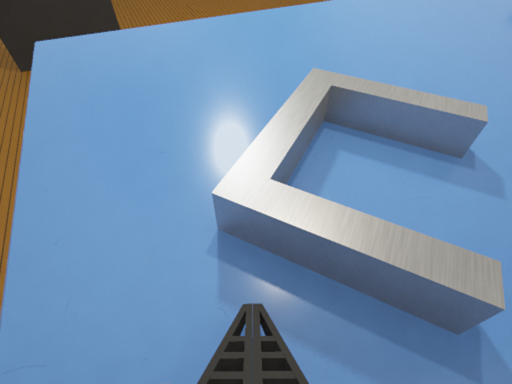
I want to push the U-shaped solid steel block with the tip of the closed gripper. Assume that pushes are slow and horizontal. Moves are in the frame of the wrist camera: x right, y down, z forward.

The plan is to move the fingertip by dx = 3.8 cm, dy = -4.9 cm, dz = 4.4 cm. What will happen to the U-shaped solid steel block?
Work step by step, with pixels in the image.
The push goes from (252, 308) to (315, 200).
In the image, it goes mostly up.
The center of mass is at (339, 154). Projected to the push's height, it's at (336, 163).
The push's line passes through the center of mass.
Pushing up, through the center of mass, slides it with almost no turn.
Answer: It slides along with almost no turn.
